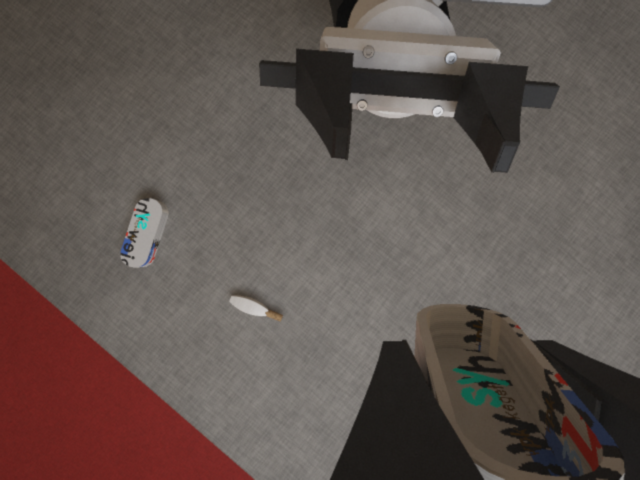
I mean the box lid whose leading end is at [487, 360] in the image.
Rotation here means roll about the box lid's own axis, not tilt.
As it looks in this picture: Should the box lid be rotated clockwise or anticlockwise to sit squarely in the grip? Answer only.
anticlockwise
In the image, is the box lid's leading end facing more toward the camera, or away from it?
toward
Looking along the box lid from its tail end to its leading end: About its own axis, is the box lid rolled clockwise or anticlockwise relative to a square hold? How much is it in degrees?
anticlockwise, 9°
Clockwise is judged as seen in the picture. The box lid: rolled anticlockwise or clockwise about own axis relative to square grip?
clockwise
